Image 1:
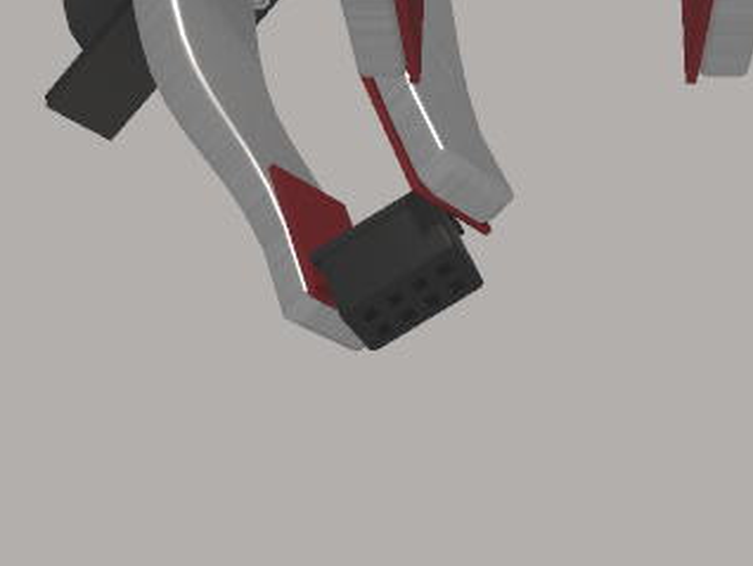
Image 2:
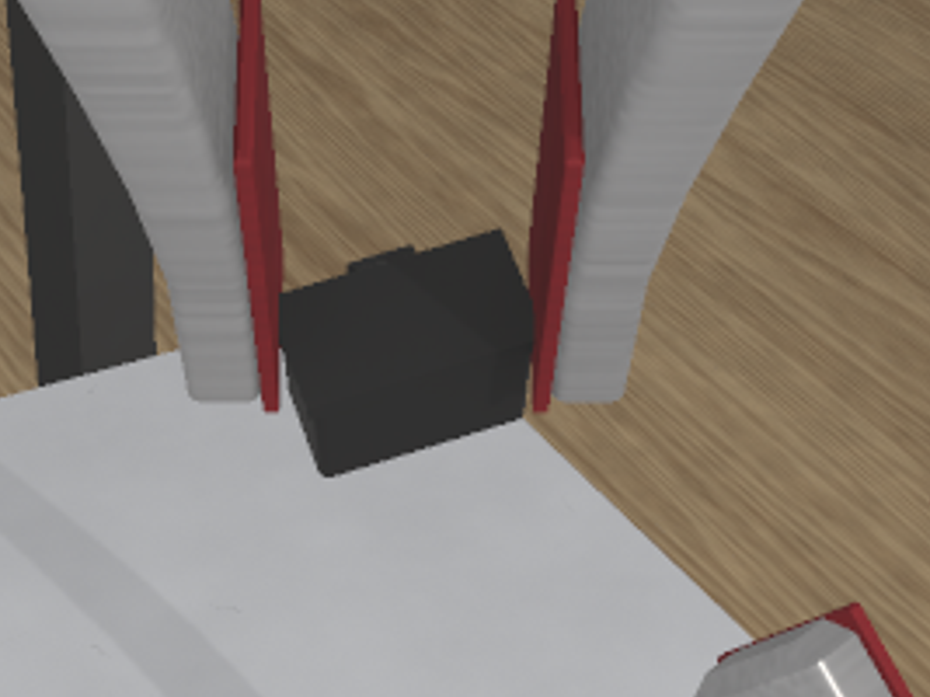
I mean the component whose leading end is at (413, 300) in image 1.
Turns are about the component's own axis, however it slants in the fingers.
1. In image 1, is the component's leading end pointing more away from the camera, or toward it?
Toward
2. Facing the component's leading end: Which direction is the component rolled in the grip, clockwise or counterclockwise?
Clockwise
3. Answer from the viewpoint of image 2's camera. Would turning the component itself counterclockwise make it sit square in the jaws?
No
